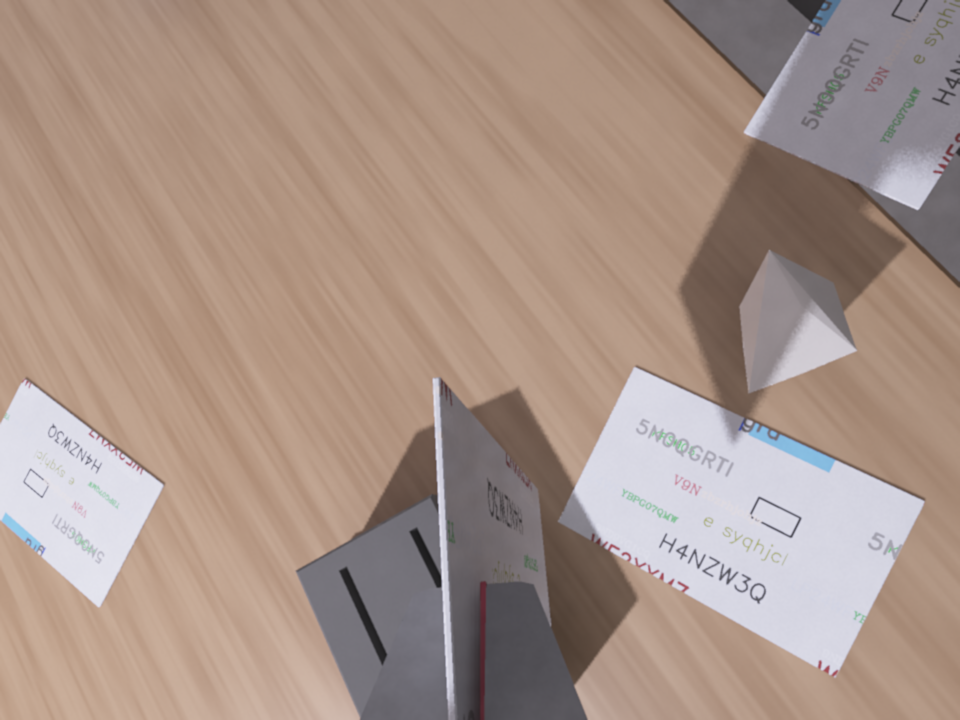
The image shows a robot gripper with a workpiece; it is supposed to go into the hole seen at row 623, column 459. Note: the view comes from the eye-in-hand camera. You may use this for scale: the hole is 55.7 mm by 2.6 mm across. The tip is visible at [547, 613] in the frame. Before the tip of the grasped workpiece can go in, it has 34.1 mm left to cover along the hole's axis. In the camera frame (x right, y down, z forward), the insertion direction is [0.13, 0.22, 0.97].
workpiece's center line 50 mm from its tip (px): [508, 617]
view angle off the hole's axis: 12.0°
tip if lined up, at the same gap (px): [435, 646]
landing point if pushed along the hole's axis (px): [552, 596]
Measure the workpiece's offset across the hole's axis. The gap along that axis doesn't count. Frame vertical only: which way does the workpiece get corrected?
Toward the bottom
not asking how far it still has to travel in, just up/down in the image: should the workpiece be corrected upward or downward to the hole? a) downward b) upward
a
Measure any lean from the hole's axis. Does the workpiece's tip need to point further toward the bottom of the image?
No
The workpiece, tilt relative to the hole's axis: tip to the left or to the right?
right
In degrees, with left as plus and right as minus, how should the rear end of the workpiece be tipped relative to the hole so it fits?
-5.0°
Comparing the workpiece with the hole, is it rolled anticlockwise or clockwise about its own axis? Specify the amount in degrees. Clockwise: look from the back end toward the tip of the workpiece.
clockwise, 23.4°
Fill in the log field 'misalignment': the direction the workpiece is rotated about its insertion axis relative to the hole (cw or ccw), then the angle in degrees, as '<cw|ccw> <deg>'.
cw 23.4
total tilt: 8.4°
